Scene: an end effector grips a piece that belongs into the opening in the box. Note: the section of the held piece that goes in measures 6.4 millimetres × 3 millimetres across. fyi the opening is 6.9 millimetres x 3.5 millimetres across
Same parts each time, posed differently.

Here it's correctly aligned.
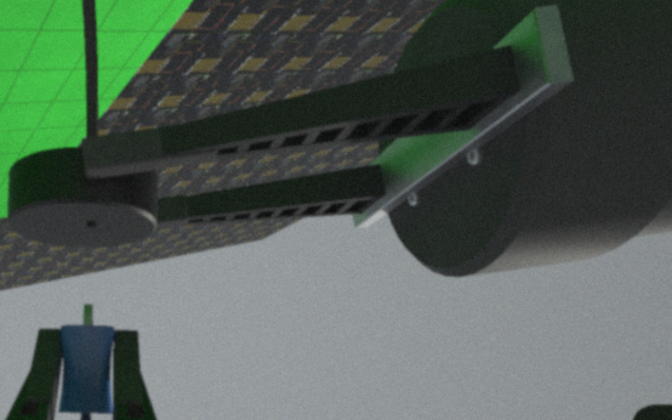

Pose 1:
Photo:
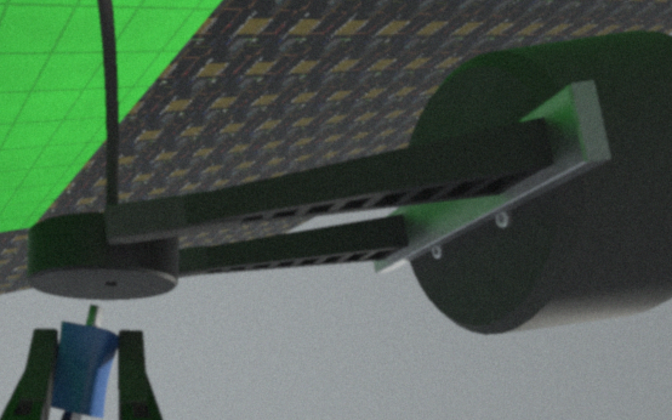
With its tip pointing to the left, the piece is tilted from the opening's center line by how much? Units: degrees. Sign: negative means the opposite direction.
-12

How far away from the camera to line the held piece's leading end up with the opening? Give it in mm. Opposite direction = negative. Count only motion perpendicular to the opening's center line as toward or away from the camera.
0

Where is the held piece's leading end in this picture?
(97, 306)

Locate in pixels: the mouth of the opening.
(110, 283)

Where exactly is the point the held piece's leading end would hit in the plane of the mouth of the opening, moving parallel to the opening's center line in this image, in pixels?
(97, 283)

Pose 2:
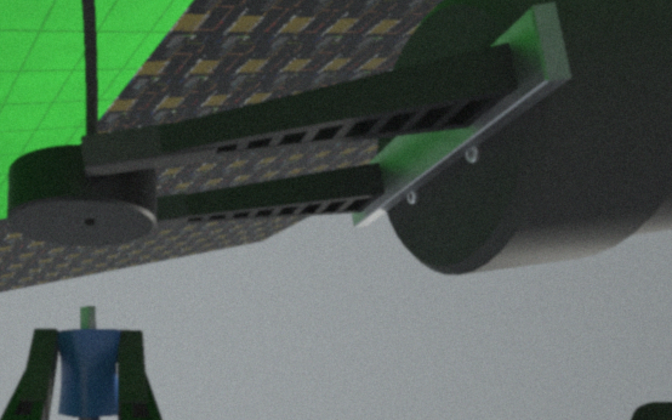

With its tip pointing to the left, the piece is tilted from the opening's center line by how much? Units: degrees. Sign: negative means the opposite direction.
2

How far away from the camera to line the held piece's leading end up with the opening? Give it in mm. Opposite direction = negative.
1

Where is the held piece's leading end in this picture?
(87, 306)

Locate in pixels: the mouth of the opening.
(90, 222)

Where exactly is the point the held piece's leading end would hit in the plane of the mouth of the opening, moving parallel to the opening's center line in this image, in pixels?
(89, 220)

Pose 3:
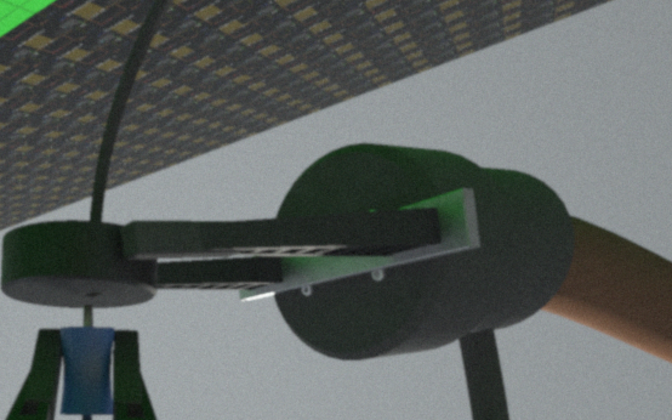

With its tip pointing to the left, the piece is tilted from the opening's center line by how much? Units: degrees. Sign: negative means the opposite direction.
1

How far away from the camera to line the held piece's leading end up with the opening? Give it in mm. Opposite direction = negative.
-3

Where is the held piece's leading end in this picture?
(88, 306)

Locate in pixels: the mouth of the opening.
(93, 294)

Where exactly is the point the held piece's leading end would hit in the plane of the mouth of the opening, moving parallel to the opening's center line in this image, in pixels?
(88, 296)

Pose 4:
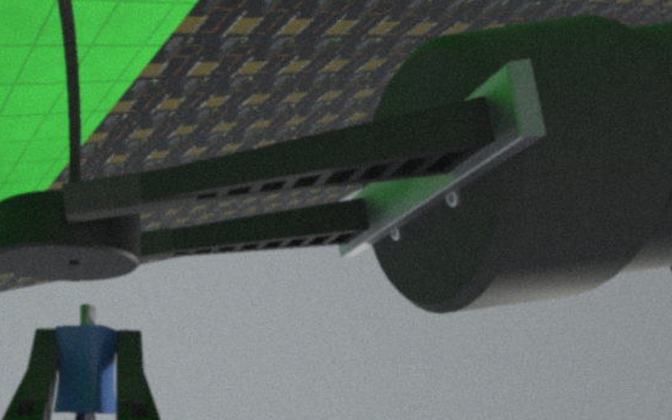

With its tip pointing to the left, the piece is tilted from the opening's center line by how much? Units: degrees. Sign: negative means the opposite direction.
0

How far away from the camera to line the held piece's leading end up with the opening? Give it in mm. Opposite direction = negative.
2

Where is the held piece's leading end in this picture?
(88, 305)

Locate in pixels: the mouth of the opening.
(73, 262)

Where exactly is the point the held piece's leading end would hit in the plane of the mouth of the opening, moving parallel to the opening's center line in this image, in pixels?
(89, 261)

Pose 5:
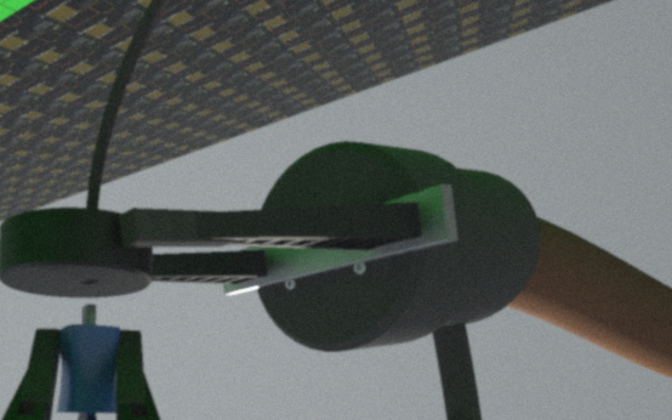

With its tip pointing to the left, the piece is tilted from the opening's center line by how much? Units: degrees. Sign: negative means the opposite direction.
0

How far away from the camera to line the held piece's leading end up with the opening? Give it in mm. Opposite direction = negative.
-1

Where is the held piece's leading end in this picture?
(89, 305)

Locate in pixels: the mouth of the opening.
(89, 282)

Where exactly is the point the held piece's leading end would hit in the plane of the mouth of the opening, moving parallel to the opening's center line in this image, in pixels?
(89, 283)

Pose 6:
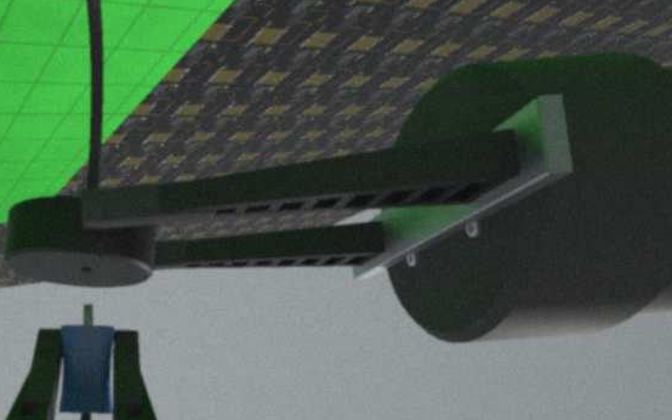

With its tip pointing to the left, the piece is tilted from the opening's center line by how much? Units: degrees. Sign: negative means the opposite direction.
4

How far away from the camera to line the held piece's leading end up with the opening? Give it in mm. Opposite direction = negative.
1

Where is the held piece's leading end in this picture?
(88, 305)

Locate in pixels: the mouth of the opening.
(86, 269)

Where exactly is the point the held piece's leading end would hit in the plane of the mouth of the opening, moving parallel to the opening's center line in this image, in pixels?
(91, 268)

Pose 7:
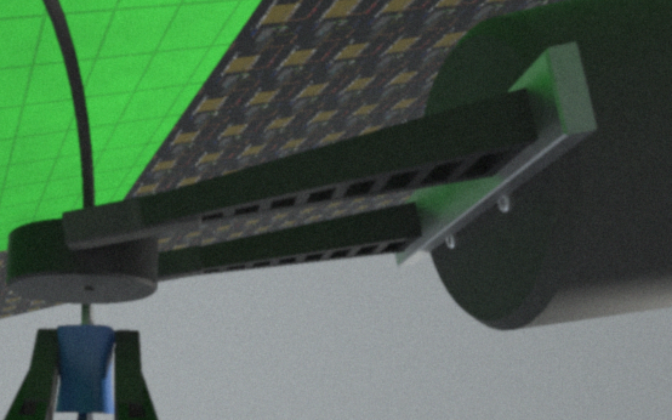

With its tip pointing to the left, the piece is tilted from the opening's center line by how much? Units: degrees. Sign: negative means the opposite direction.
0

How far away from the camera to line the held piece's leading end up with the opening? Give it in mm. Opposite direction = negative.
0

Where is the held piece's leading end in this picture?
(87, 305)

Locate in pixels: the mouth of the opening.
(87, 288)

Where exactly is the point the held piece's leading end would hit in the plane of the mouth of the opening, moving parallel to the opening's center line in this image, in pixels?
(88, 288)
